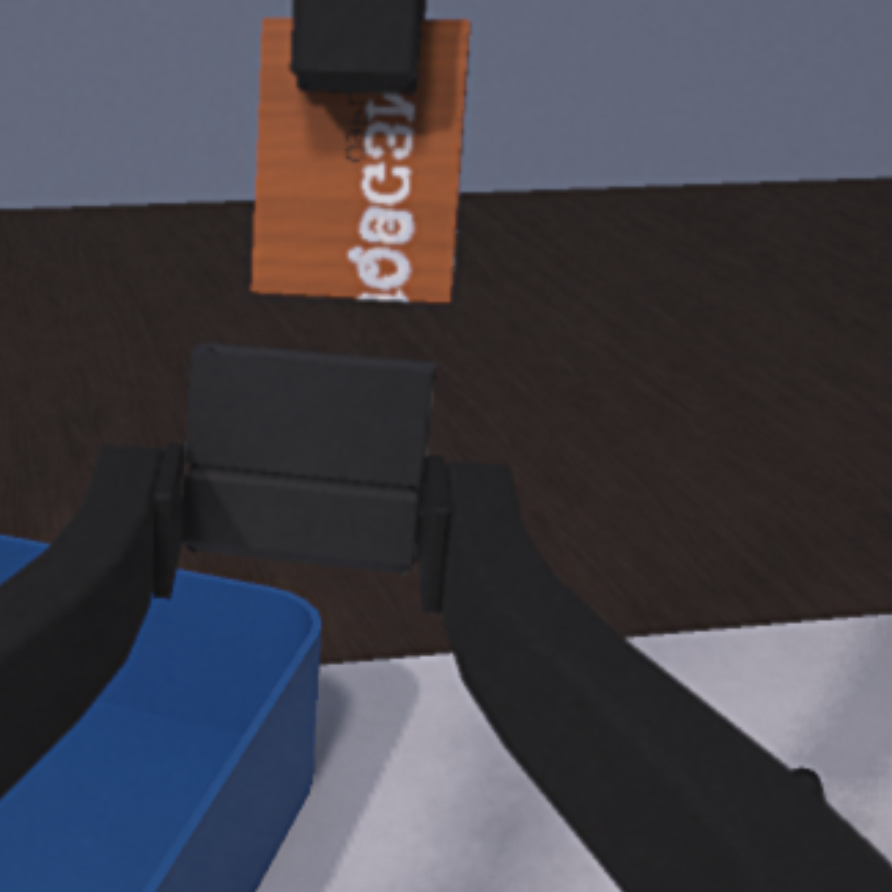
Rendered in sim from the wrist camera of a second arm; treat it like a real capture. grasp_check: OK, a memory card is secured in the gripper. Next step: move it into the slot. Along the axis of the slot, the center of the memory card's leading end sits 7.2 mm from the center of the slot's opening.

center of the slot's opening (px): [313, 357]
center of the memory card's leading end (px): [350, 297]
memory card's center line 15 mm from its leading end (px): [357, 170]
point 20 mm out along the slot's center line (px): [326, 188]
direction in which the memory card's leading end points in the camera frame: [-0.03, 0.97, 0.25]
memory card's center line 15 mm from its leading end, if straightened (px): [360, 170]
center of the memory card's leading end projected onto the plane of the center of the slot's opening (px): [345, 356]

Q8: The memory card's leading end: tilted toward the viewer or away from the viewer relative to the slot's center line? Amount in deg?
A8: 2° toward

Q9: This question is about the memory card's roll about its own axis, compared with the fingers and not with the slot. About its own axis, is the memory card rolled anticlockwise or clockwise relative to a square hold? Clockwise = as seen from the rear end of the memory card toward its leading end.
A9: clockwise

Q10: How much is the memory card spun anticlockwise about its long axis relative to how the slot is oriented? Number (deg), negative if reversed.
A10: -4

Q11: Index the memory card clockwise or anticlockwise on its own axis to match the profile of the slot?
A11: anticlockwise

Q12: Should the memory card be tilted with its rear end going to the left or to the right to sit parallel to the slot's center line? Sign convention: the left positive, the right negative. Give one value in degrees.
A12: -2

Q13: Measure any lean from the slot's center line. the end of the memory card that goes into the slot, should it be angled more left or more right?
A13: left
